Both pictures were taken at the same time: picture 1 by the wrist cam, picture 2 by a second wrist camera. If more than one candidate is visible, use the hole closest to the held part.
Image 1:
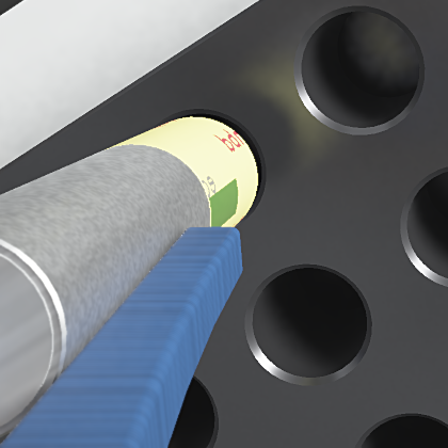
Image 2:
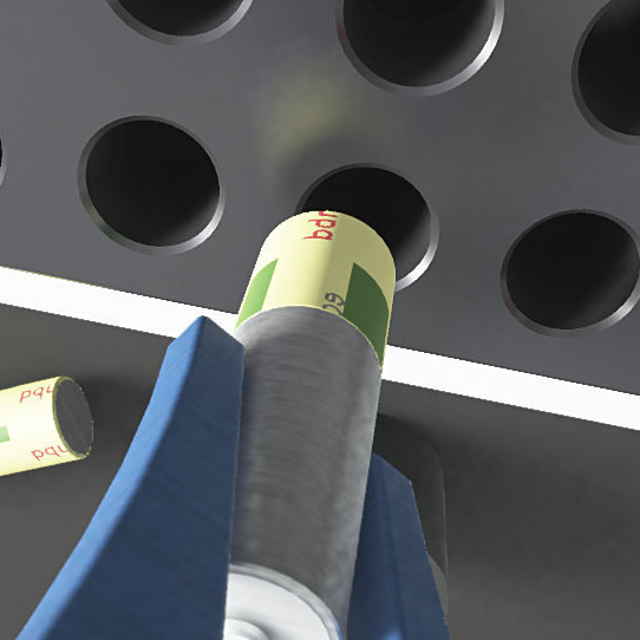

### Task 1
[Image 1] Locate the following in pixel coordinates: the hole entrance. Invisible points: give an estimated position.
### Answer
(201, 172)
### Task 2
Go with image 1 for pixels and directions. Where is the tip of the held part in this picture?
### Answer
(195, 177)
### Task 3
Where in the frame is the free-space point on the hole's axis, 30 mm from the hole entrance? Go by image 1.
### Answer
(92, 251)
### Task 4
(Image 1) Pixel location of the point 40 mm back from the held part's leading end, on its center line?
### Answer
(25, 289)
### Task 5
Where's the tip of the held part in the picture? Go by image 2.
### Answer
(326, 272)
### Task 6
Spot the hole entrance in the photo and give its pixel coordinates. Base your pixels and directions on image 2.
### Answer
(365, 233)
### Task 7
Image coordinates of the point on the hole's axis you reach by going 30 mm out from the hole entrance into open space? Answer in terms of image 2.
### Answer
(355, 386)
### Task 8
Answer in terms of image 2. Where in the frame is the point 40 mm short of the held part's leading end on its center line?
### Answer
(261, 538)
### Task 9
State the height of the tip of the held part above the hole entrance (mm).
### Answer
10.5 mm
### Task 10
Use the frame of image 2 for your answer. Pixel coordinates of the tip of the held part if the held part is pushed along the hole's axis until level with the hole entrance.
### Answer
(332, 227)
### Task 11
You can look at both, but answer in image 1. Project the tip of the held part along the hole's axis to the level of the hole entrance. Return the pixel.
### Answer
(225, 156)
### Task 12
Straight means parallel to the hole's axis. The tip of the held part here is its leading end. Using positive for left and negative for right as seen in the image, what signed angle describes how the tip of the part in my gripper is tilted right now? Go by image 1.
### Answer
2°
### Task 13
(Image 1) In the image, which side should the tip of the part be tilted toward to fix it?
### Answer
Right
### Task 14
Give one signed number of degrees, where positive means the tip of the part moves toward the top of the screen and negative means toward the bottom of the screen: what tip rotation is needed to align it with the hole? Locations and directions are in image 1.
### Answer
3
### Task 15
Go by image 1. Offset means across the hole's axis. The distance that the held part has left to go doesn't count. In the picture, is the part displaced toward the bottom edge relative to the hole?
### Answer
No
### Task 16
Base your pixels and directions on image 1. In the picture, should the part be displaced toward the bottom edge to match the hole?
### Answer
Yes
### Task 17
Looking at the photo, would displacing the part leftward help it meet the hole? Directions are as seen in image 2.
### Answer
No
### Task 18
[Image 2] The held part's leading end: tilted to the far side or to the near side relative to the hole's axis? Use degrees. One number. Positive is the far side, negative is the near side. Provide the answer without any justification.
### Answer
-1
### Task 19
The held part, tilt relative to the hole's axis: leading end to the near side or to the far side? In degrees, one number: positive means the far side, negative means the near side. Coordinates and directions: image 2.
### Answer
-1
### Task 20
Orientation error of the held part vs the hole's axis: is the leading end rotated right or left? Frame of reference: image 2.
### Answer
Right
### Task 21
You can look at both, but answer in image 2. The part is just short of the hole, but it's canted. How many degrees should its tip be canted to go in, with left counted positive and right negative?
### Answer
+4°
